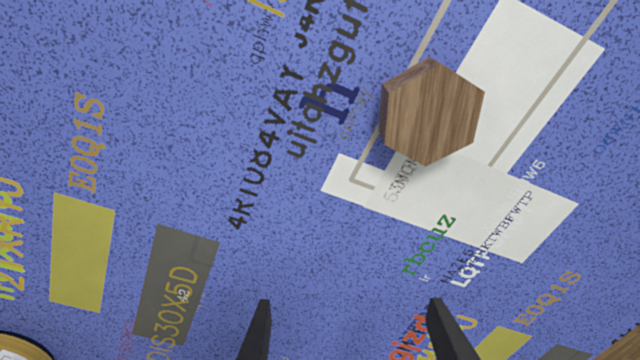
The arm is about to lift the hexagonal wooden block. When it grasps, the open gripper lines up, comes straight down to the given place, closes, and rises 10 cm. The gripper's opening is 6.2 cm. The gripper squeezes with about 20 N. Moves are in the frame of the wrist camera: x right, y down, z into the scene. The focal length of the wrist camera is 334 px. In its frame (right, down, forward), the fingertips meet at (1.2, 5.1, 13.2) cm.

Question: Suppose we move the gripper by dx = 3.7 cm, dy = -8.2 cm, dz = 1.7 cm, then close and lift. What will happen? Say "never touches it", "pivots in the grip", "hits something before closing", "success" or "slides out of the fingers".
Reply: success
